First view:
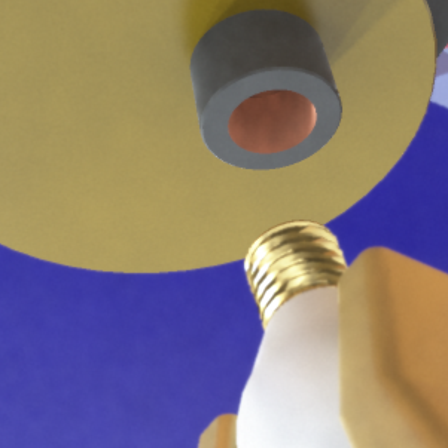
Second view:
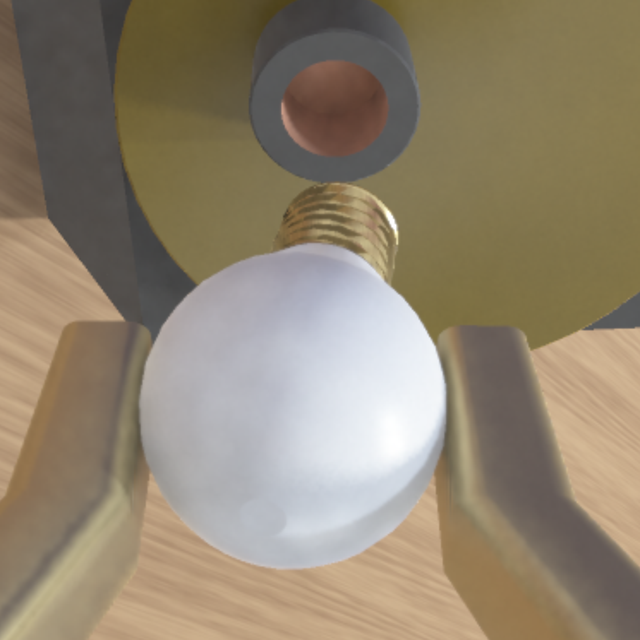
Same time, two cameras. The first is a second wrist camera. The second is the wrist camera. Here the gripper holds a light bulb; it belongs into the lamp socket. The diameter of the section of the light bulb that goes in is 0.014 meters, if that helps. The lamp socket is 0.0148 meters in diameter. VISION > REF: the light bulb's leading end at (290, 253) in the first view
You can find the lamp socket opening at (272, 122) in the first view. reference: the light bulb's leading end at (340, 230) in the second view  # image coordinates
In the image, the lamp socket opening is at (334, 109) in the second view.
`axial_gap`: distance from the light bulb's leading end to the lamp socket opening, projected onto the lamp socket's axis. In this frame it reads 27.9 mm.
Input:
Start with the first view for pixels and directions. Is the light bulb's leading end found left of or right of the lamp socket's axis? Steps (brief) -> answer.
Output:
Leading end at (290, 253), lamp socket at (272, 122)
Gap along the axis ≈ 27.9 mm
Pushed straight in, it lands at (259, 119)
Its miss has a component of 12.3 px left
Scale that way ≈ 6.08 px/mm
Offset = 12.3 / 6.08 = 2.0 mm
=> Left
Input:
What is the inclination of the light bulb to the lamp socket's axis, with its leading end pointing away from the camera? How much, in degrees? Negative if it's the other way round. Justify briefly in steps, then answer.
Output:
Leading end at (290, 253)
20 mm back along its center line: (329, 359)
If it were straight, that would be at (318, 375)
The difference has a component of 10.5 px toward the camera
At about 3.79 px/mm, that's 10.5 / 3.79 = 2.8 mm
Its back end leans asin(2.8 / 20) = 8° that way, so its leading end points away from the camera
=> +8
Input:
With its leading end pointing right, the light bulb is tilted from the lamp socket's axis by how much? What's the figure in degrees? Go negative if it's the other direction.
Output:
-5
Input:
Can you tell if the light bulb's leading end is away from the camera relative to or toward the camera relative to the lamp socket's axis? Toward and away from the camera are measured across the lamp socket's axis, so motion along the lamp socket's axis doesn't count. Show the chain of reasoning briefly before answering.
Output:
The first view: leading end at (290, 253), lamp socket at (272, 122)
The second view: leading end at (340, 230), lamp socket at (334, 109)
Let g be the gap along the axis, d the offset away from the first view's camera, and s the offset to the right in the first view
s ≈ -2.0 mm
In the first view it looks 19.0 mm out along the axis: 0.72 g + 0.7 d + 0.01 s = 19.0
In the second view it looks 14.2 mm out along the axis: 0.43 g - 0.5 d - 0.76 s = 14.2
Solving: g = 27.8 mm, d = -1.4 mm
=> Toward
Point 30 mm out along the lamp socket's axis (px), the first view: (308, 267)
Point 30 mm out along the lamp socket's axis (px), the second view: (340, 221)
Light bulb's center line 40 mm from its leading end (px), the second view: (274, 475)
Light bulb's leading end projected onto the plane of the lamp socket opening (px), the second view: (335, 125)
